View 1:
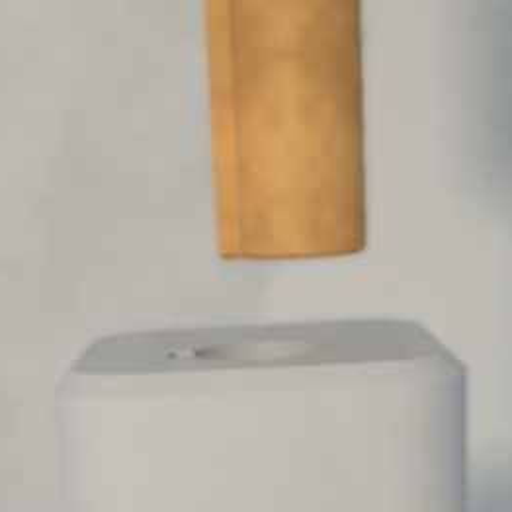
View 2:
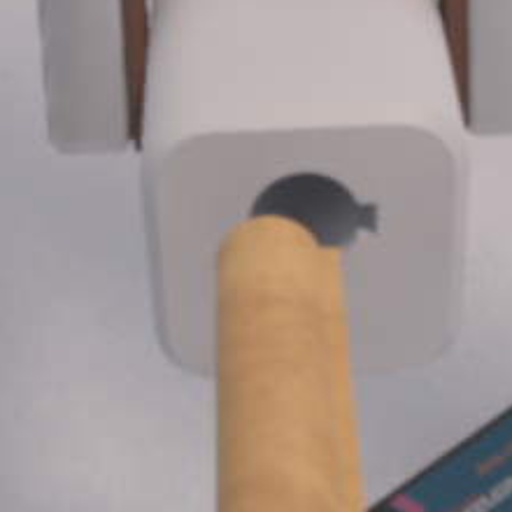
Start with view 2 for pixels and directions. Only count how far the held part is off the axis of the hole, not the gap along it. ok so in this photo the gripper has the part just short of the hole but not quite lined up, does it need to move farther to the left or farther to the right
farther to the right
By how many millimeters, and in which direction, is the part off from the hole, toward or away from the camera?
1 mm toward the camera
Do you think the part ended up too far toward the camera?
Yes
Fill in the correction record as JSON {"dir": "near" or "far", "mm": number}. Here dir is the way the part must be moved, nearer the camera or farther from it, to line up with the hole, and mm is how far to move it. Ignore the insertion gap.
{"dir": "far", "mm": 1}
